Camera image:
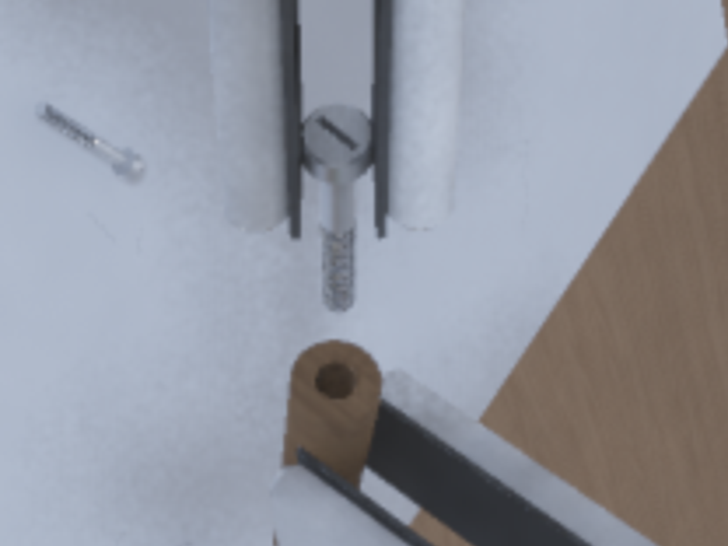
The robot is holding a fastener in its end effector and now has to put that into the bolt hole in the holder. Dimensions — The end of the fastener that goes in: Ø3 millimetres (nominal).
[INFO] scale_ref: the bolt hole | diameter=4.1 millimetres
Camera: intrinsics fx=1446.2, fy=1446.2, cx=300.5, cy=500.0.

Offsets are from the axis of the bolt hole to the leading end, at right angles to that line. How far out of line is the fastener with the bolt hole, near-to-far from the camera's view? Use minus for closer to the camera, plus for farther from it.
+2.4 mm
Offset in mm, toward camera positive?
-2.4 mm
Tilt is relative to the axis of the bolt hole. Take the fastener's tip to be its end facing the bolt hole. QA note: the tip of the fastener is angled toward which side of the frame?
Right
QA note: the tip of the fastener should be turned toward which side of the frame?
Left
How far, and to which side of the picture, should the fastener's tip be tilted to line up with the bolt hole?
4° to the left
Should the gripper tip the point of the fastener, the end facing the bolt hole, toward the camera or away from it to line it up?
Toward the camera
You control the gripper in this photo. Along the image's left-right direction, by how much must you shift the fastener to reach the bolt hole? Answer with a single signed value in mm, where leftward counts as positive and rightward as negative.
-0.9 mm
